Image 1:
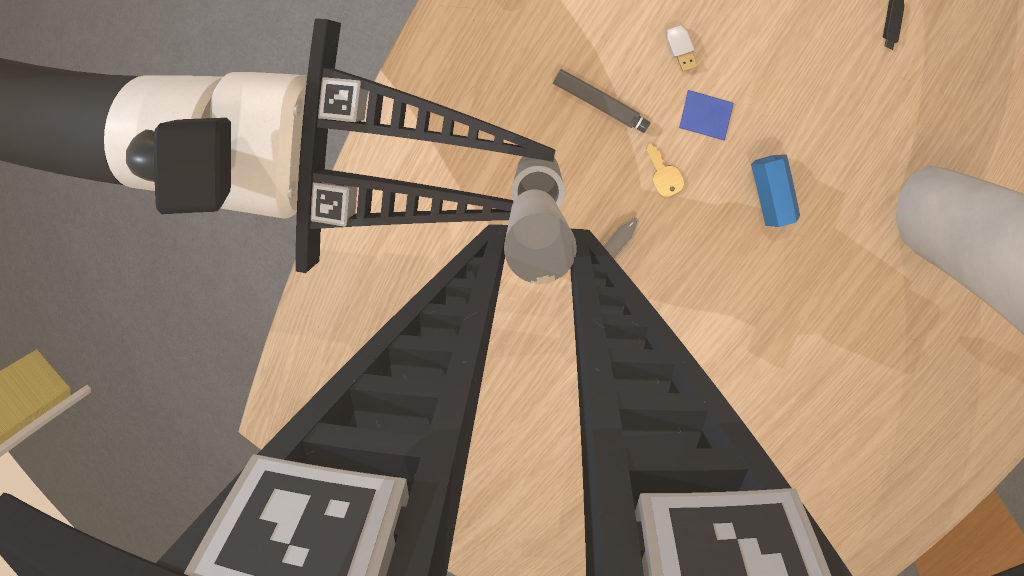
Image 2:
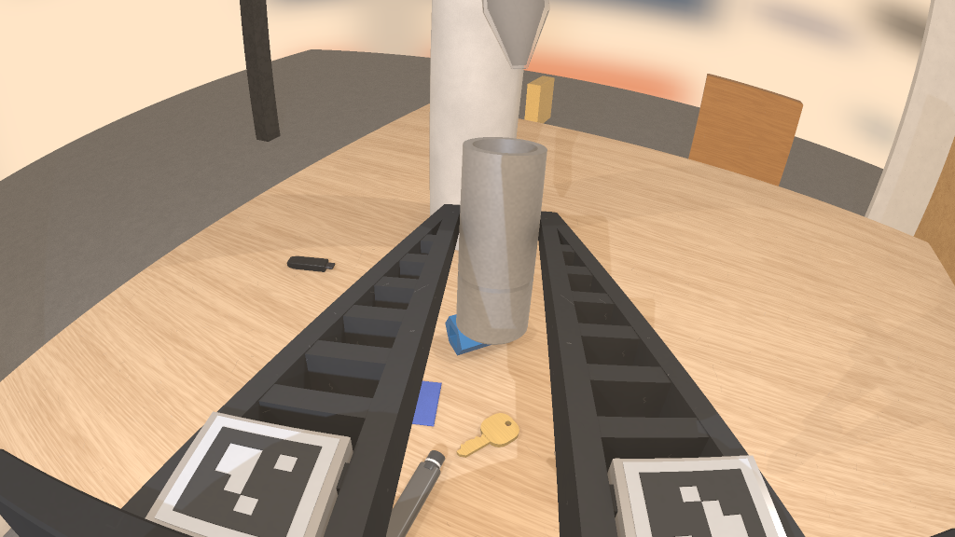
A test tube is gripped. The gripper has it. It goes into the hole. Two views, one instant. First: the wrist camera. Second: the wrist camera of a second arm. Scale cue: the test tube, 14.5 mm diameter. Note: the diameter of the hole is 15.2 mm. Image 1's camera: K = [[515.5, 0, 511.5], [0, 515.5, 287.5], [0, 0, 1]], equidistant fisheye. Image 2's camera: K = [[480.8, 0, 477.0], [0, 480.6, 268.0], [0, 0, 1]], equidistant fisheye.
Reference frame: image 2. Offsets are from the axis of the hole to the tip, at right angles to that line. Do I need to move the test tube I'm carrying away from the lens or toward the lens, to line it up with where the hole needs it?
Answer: I need to move it away from the lens.
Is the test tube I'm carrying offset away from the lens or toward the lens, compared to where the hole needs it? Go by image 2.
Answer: It's offset toward the lens.
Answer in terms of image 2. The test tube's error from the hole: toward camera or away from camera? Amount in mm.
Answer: Toward camera, 1.1 mm.
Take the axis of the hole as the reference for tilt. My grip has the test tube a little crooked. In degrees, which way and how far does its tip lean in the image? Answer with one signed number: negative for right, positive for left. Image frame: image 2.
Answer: -7°
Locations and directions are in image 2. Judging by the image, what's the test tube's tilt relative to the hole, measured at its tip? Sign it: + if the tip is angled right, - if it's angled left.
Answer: 7°
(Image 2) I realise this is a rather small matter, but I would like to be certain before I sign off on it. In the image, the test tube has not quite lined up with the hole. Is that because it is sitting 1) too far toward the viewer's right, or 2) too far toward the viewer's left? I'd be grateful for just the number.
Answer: 1
